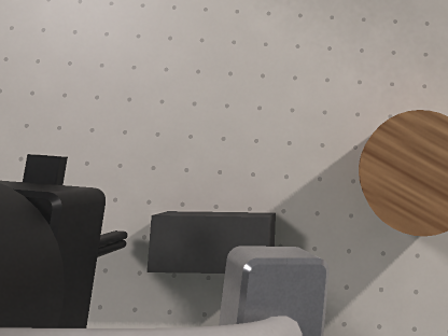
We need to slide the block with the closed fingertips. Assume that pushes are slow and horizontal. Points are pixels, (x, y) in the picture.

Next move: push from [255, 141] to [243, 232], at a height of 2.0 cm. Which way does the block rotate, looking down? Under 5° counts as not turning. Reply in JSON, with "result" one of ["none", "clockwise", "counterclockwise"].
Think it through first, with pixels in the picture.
In the picture, it goes mostly down.
The center of mass is at [214, 241]. Projected to the push's height, it's at [210, 243].
The push's line passes right of the center of mass.
Pushing down, right of the center of mass, turns it clockwise.
Answer: {"result": "clockwise"}
